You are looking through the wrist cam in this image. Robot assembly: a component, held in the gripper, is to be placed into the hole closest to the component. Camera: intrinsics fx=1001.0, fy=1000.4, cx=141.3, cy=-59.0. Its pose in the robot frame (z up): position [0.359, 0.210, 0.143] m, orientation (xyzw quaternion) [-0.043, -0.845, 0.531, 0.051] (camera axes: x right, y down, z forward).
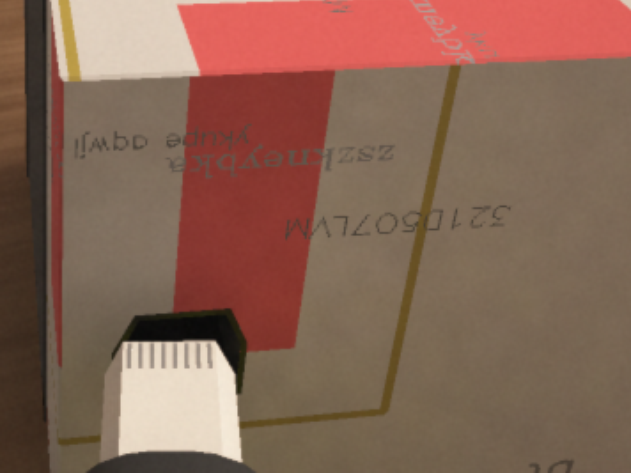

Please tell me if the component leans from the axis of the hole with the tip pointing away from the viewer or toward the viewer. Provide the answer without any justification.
Away
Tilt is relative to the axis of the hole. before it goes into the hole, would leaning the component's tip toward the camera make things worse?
no
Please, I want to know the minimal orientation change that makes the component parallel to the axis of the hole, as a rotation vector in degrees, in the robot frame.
[0, 0, 9]
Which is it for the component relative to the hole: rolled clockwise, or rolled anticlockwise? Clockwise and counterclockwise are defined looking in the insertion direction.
Anticlockwise
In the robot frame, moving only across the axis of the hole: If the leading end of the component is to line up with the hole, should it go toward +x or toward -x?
-x
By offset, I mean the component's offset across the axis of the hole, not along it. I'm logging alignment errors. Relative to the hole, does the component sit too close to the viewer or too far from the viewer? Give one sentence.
It sits too close to the viewer.
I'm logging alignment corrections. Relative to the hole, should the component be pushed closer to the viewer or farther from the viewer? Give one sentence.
It should be pushed farther from the viewer.
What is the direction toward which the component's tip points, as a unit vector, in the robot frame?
[-0.14, -0.99, 0.00]
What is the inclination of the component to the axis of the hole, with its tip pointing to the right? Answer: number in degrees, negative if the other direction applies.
8.7
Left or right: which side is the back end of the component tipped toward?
Left
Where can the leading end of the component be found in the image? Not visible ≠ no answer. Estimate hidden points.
(169, 380)
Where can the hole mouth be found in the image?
(179, 356)
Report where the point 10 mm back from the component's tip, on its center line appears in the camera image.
(170, 457)
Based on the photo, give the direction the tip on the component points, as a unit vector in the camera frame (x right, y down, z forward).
[0.01, -0.43, 0.90]
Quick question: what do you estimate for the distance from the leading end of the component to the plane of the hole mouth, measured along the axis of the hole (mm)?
7.2 mm
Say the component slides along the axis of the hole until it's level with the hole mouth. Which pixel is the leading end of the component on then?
(160, 331)
